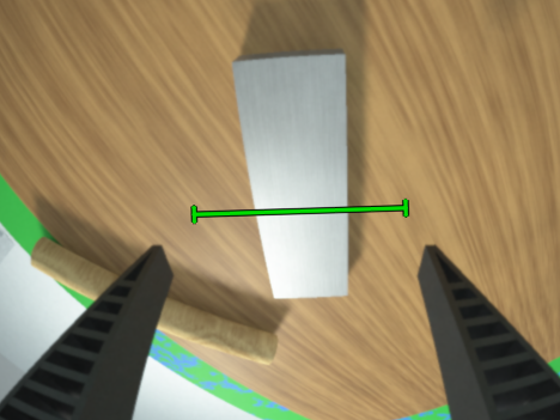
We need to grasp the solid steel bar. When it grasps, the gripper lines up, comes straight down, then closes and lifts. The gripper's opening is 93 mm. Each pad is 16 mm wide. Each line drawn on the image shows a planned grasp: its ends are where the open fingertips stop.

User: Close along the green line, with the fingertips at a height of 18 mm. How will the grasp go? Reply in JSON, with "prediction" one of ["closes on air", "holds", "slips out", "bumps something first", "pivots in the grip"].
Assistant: {"prediction": "closes on air"}
